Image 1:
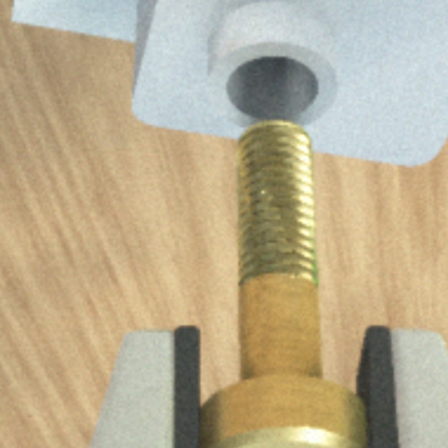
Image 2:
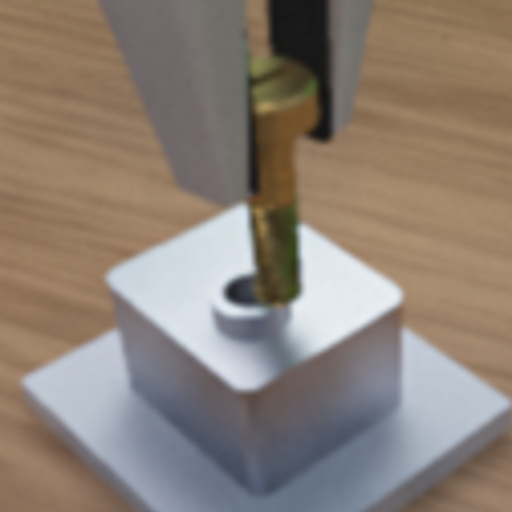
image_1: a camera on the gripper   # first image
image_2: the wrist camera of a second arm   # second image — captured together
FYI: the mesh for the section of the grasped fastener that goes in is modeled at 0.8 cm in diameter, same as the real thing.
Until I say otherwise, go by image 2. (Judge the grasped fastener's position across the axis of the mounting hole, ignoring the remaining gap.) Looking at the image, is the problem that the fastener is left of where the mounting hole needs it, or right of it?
It's right of it.
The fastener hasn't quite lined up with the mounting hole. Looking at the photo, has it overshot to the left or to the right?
It has overshot to the right.
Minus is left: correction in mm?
-5 mm
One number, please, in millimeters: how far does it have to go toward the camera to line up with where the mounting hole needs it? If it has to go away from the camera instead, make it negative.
-4 mm
